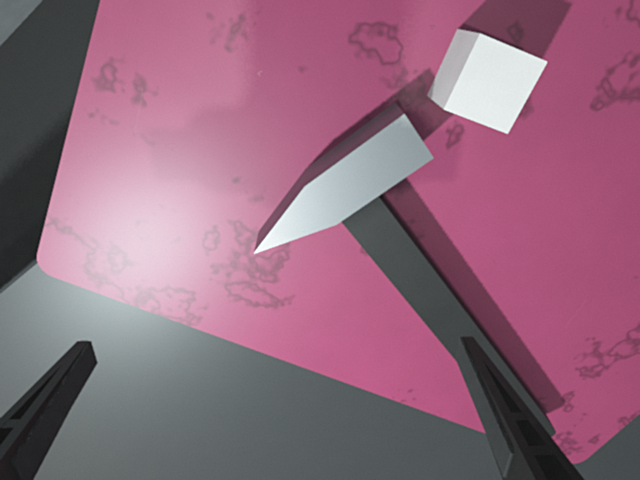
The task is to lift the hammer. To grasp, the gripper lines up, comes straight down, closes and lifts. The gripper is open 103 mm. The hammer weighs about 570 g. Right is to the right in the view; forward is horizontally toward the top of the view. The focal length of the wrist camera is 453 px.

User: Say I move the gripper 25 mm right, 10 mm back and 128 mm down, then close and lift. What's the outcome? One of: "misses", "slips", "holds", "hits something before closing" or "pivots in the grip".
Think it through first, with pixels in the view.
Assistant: Open fingertips: (244, 204) and (433, 202)
Their height above the table: 18 mm
Way in: clear.
The fingers overlap it by 10 mm from their tips.
They meet a corner or a slope.
That's too steep for friction to hold.
Answer: slips

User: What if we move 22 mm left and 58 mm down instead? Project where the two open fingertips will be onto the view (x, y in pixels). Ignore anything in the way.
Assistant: (101, 251) and (361, 249)

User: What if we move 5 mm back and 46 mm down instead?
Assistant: (148, 278) and (420, 276)

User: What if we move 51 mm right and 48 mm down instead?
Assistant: (283, 263) and (554, 261)

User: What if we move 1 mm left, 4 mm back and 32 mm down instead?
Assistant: (134, 297) and (427, 294)

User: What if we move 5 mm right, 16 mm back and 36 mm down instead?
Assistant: (160, 318) and (437, 315)

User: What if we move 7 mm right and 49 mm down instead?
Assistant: (167, 262) and (438, 260)

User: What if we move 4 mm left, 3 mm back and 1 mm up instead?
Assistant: (80, 362) and (442, 358)
